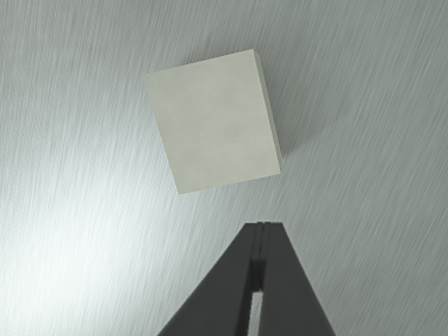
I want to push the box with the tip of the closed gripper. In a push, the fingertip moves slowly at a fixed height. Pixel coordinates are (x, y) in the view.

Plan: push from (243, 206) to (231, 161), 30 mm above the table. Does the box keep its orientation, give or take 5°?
Yes.
